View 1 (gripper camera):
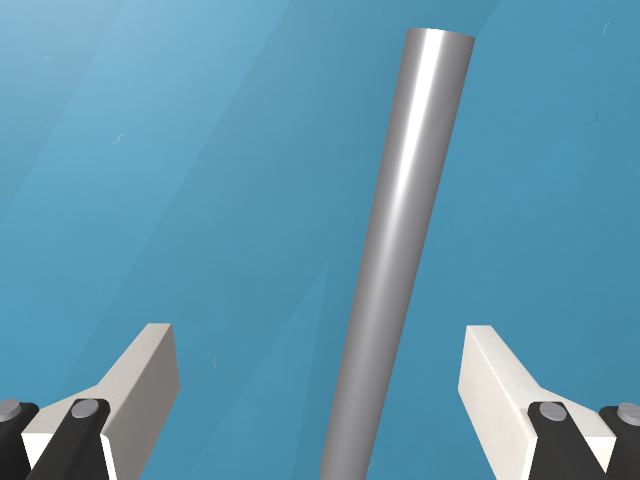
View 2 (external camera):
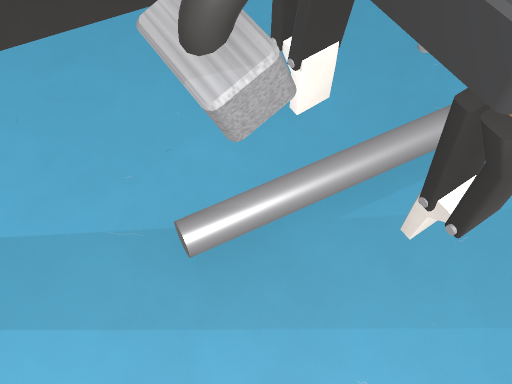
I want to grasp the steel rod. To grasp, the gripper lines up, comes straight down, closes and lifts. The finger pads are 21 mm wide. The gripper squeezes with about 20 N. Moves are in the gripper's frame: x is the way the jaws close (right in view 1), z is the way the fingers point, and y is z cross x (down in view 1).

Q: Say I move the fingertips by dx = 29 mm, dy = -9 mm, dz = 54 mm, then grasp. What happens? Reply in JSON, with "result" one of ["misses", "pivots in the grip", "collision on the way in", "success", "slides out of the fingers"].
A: {"result": "slides out of the fingers"}
